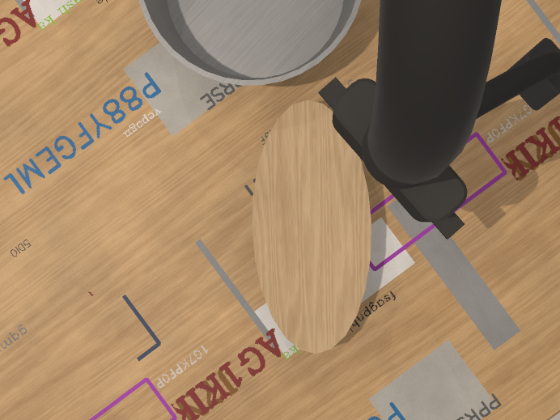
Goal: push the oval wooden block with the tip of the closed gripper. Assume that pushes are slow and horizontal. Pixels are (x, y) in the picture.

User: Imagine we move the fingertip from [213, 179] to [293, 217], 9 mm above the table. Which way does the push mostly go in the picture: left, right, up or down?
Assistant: right

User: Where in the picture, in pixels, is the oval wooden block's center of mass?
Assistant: [312, 226]

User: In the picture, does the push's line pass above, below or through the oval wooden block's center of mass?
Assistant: Through it

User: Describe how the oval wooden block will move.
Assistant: It slides along with almost no turn.
